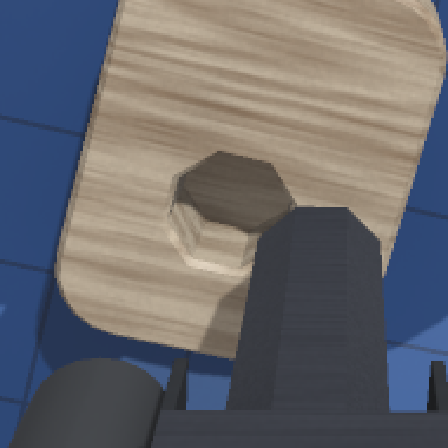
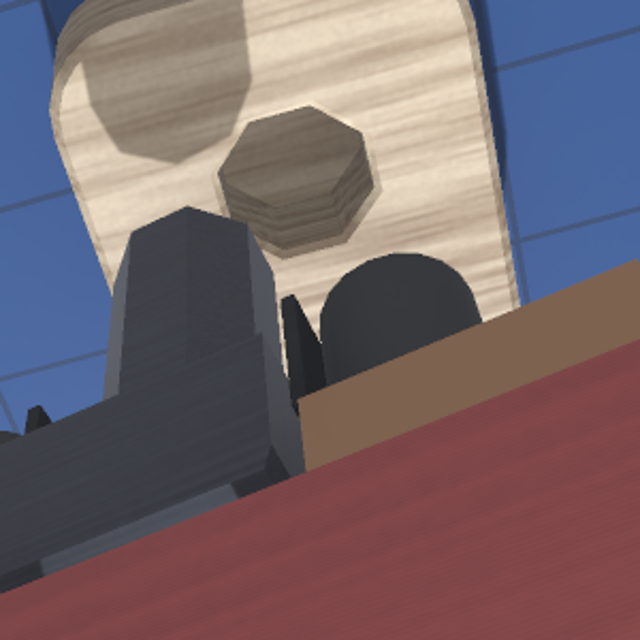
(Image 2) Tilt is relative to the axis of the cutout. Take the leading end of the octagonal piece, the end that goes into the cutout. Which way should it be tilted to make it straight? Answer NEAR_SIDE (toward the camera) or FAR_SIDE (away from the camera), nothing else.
NEAR_SIDE
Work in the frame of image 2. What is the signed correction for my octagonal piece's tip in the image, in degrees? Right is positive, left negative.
-2°
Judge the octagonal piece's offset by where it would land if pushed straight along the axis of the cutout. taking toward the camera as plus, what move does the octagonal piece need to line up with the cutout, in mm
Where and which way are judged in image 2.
+3.6 mm
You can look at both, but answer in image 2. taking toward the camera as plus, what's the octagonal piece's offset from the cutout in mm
-3.6 mm
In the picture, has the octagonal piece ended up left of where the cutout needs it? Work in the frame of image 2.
Yes
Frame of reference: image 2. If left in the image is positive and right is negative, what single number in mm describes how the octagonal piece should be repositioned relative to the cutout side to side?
-12.1 mm
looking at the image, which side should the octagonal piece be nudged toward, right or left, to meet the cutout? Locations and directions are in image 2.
right
